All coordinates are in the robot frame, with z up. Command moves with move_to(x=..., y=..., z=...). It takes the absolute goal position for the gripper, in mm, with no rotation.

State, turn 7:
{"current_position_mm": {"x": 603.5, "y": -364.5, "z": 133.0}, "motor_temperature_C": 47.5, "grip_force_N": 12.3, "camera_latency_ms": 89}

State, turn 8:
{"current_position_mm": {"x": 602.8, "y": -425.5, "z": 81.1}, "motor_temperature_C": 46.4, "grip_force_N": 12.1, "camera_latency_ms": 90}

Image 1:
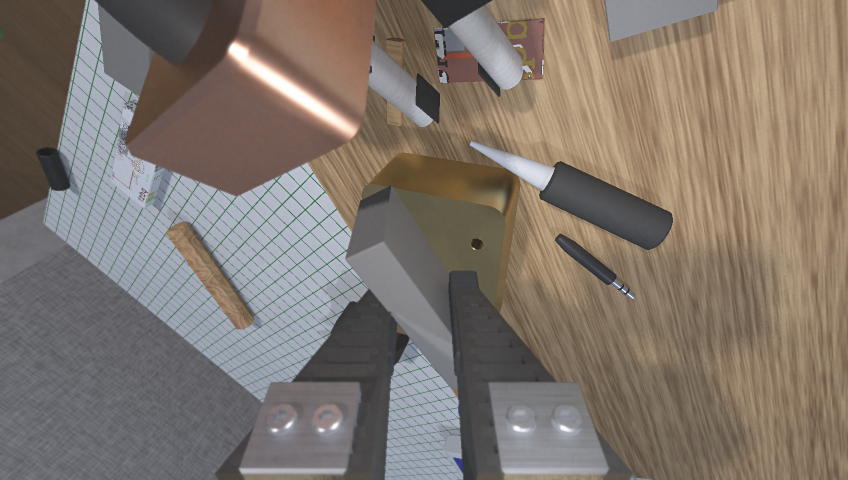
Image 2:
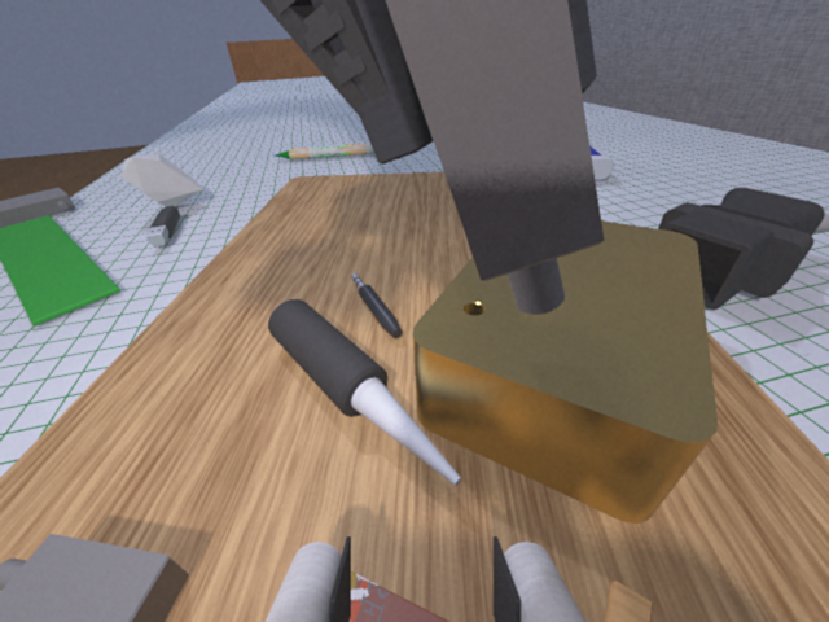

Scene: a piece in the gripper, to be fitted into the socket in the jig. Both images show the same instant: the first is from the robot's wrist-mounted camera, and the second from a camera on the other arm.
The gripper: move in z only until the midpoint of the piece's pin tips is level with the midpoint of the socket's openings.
move_to(x=602.8, y=-425.5, z=48.7)

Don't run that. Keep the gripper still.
move_to(x=602.8, y=-425.5, z=81.1)

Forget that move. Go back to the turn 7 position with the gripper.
move_to(x=603.5, y=-364.5, z=133.0)

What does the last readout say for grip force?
12.1 N
